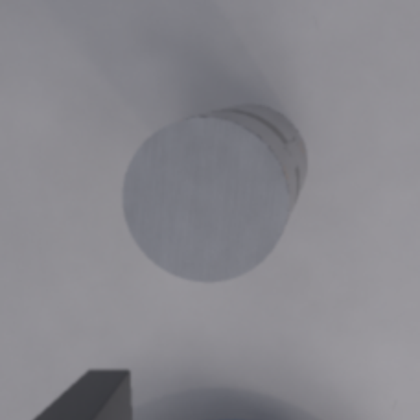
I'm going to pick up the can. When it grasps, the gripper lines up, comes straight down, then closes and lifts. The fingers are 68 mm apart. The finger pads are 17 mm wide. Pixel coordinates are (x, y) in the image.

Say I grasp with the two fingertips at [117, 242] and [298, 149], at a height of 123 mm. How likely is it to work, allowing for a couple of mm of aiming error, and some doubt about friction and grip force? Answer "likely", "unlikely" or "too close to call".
likely
